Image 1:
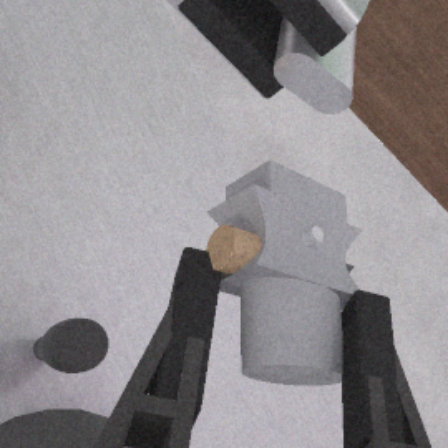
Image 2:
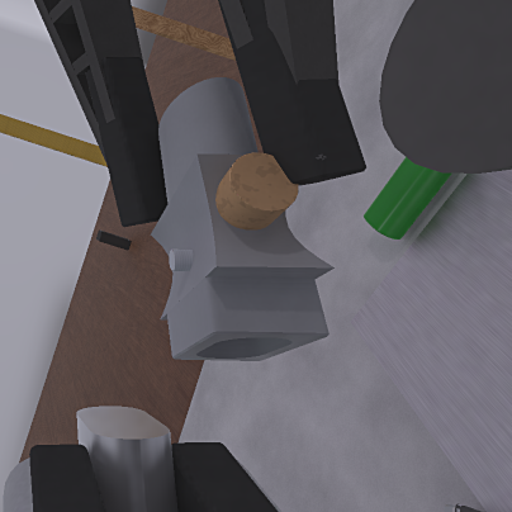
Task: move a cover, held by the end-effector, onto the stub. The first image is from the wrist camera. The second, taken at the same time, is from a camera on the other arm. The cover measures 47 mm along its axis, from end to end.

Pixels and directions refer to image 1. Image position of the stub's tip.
(313, 85)
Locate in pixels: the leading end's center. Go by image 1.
(286, 191)
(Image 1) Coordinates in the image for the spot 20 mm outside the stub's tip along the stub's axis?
(306, 148)
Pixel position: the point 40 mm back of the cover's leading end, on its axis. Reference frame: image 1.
(294, 343)
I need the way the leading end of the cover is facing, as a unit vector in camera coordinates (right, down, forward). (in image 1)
[-0.06, -0.91, 0.42]
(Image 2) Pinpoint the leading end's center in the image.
(240, 349)
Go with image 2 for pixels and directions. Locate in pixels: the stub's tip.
(119, 420)
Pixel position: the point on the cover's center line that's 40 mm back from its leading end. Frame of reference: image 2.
(204, 148)
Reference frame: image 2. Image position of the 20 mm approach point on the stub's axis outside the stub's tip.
(108, 275)
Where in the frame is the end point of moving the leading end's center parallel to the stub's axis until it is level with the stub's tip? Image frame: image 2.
(247, 395)
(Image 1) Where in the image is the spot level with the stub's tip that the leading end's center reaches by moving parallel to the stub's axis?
(289, 169)
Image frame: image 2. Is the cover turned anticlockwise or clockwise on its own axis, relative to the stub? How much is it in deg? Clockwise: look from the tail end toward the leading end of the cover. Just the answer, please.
Clockwise, 4°
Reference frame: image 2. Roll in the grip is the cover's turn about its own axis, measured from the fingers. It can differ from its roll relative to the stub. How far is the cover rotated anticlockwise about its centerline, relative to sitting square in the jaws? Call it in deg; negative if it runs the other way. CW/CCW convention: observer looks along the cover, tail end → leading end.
-27
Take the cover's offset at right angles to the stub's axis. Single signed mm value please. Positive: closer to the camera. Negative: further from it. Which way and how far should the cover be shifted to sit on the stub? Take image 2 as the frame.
21.9
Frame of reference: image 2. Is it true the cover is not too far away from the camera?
No
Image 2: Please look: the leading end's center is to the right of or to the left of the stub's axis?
Right
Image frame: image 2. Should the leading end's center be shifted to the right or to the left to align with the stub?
Left
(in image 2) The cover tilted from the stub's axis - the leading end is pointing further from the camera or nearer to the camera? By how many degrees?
Nearer, 14°
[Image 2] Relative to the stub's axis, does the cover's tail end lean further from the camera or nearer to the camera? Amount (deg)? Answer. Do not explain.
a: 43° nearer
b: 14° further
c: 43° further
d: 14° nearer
b
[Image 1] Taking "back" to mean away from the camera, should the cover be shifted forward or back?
forward
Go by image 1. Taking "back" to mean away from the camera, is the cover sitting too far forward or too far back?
too far back
